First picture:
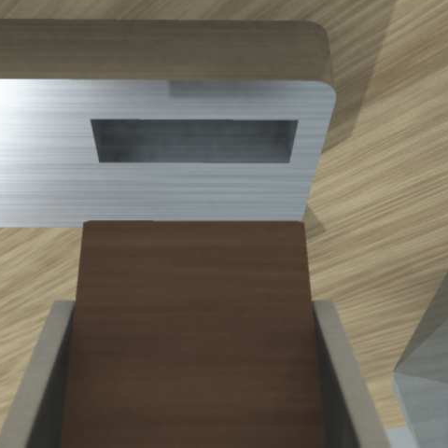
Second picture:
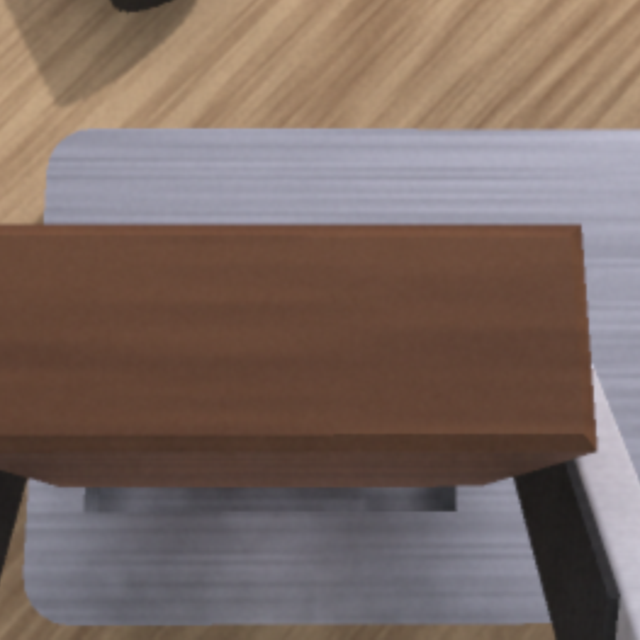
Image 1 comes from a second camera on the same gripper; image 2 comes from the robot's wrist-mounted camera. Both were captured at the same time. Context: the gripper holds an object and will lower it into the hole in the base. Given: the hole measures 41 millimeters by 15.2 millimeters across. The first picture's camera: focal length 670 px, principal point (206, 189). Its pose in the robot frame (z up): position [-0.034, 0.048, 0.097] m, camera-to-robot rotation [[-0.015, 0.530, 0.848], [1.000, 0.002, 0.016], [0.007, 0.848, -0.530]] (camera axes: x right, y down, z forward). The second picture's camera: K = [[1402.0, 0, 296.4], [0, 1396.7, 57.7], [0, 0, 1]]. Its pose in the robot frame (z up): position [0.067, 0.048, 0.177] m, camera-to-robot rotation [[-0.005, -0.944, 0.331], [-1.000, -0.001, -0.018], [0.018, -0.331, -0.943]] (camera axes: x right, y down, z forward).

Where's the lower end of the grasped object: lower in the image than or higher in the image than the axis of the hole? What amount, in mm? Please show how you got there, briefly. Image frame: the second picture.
Leading end at (271, 411), hole at (270, 440)
Gap along the axis ≈ 21.2 mm
Pushed straight in, it lands at (271, 429)
Its miss has a component of 11.7 px up in the image
Scale that way ≈ 9.21 px/mm
Offset = 11.7 / 9.21 = 1.3 mm
Final answer: Higher, 1.3 mm

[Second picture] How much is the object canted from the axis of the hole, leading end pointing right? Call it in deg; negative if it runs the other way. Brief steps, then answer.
Leading end at (271, 411)
50 mm back along its center line: (271, 339)
If it were straight, that would be at (271, 339)
The difference has a component of 0.0 px left
At about 15.64 px/mm, that's 0.0 / 15.64 = 0.0 mm
Its tail end leans asin(0.0 / 50) = 0° that way
Final answer: 0
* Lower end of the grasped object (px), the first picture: (194, 236)
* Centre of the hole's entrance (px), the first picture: (194, 142)
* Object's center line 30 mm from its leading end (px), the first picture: (193, 395)
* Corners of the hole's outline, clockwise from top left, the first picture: (89, 118), (298, 120), (289, 163), (99, 162)
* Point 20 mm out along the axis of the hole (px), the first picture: (194, 227)
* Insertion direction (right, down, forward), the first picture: [-0.01, -0.85, 0.53]
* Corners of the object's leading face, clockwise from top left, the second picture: (78, 348), (463, 348), (468, 476), (72, 477)
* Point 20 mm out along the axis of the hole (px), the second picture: (271, 426)
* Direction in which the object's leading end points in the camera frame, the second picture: [-0.02, 0.33, 0.94]
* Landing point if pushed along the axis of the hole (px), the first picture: (194, 145)

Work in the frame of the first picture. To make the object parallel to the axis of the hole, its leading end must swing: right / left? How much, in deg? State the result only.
0 degrees
